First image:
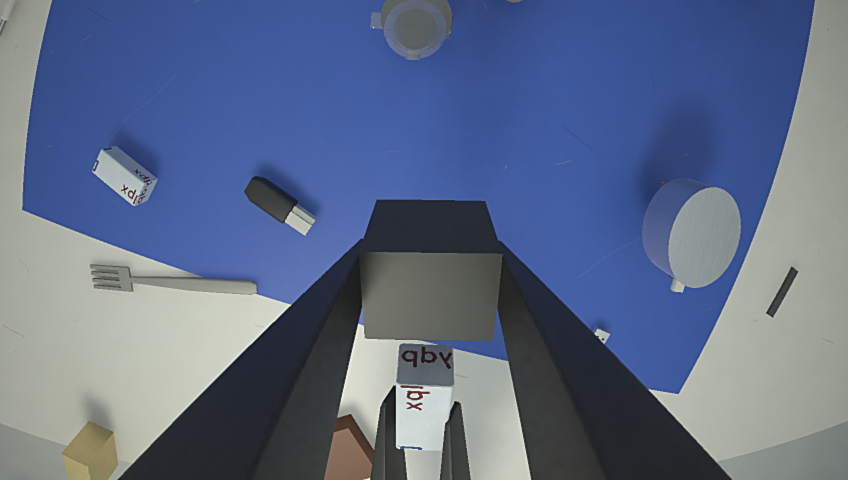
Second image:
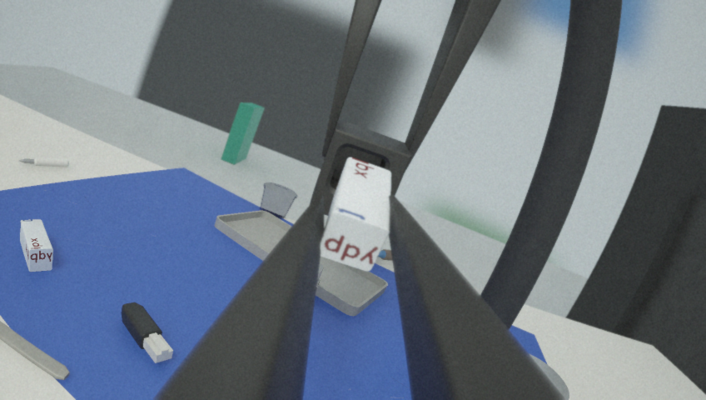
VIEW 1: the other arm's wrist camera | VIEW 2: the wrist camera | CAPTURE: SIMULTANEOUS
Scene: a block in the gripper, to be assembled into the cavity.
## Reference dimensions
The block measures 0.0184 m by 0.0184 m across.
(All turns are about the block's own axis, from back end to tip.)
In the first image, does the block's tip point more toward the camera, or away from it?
Toward

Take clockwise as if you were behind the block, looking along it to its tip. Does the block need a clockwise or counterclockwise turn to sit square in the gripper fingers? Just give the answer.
Counterclockwise
